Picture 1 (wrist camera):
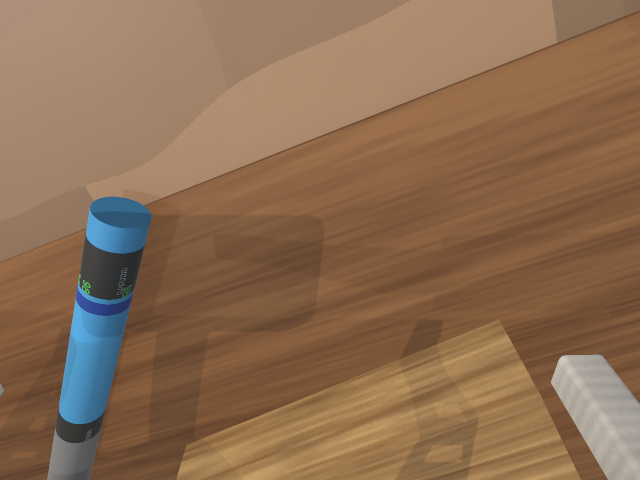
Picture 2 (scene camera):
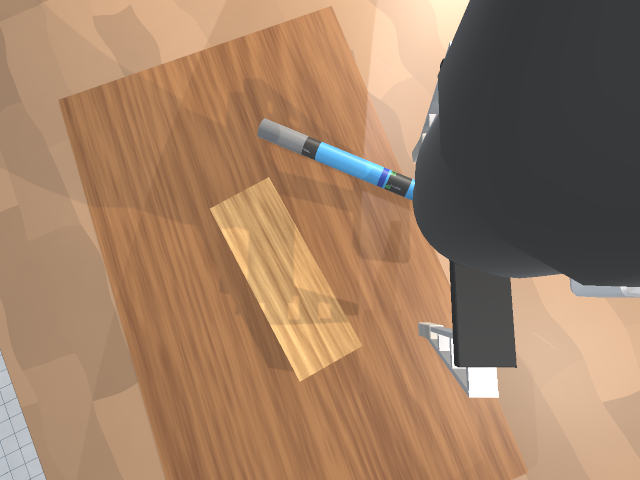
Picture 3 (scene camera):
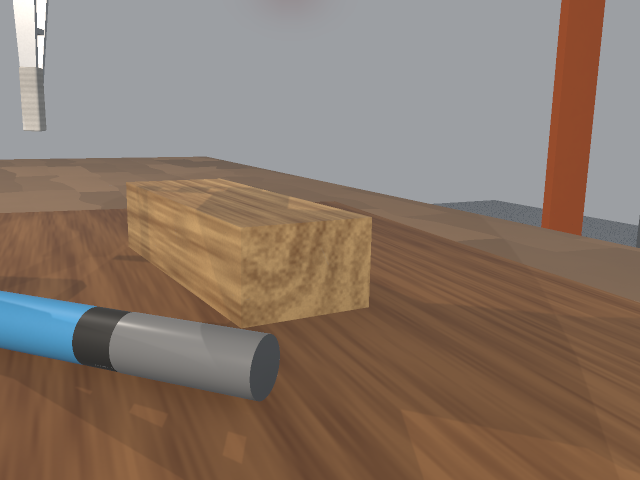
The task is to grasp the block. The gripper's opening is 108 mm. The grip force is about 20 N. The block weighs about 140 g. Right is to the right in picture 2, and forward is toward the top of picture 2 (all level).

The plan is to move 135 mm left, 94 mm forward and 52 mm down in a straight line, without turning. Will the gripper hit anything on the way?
Yes
